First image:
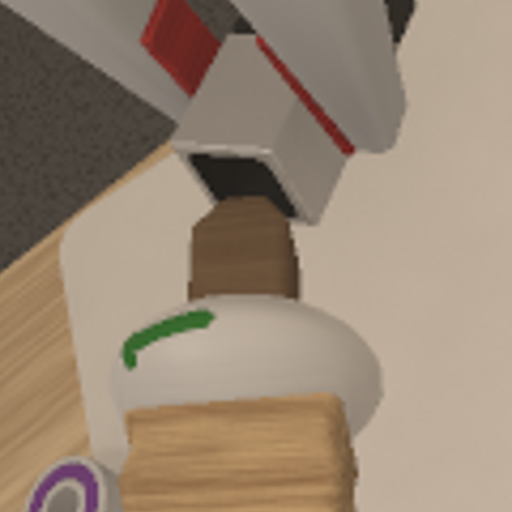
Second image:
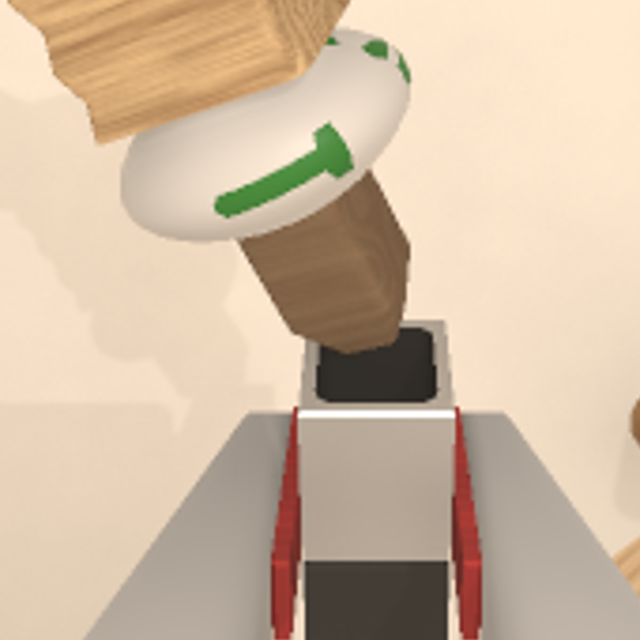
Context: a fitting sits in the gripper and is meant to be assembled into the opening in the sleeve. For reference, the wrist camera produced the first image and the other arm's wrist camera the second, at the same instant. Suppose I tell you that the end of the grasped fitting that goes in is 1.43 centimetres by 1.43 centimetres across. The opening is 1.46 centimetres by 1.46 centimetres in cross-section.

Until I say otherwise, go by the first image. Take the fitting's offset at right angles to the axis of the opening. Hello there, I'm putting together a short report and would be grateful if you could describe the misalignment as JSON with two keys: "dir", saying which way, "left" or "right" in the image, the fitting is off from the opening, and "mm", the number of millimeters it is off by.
{"dir": "right", "mm": 2}

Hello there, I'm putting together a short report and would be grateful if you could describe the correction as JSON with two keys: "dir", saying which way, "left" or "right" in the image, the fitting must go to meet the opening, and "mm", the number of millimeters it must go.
{"dir": "left", "mm": 2}

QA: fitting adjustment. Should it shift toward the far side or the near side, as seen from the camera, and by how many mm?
Near side, 3 mm

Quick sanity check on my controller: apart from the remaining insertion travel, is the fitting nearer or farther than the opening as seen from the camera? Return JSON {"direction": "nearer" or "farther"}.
{"direction": "farther"}

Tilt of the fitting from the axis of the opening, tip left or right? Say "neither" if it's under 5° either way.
Left

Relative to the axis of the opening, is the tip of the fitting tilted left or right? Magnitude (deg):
19° left

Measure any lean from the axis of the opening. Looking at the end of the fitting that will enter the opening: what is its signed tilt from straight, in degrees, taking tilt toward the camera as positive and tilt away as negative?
-16°

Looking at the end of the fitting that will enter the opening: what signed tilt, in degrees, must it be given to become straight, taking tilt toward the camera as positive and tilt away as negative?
16°

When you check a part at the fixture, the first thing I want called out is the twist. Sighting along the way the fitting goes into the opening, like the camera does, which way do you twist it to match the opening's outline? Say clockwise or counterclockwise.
counterclockwise

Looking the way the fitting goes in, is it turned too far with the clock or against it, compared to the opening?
With it

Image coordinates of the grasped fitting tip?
(246, 213)

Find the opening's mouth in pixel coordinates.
(242, 186)

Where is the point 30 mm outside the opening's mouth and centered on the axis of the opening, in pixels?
(157, 357)

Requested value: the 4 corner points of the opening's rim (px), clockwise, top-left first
(182, 152), (264, 158), (302, 219), (223, 210)

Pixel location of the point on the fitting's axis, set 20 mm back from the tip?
(245, 323)

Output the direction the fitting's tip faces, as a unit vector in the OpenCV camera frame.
[0.03, -0.74, 0.67]

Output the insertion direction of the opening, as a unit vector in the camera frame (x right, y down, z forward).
[0.41, -0.78, 0.47]

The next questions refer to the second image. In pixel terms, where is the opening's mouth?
(376, 362)

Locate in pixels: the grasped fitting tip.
(374, 328)

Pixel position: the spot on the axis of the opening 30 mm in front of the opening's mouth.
(376, 143)

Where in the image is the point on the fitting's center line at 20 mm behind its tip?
(304, 201)

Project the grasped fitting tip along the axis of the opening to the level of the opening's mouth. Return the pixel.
(374, 345)

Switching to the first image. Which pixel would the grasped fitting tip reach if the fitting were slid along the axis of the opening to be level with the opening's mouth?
(253, 200)

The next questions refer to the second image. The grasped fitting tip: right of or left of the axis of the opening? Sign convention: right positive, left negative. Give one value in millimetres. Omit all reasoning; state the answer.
0
